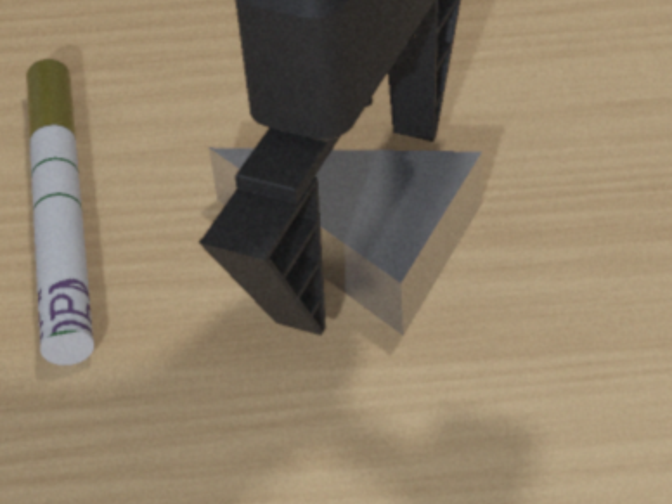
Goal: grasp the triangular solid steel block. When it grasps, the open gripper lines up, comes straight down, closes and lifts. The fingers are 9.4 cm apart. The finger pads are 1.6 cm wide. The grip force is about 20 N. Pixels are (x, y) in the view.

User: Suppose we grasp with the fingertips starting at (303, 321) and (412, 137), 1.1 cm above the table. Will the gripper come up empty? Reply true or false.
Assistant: false
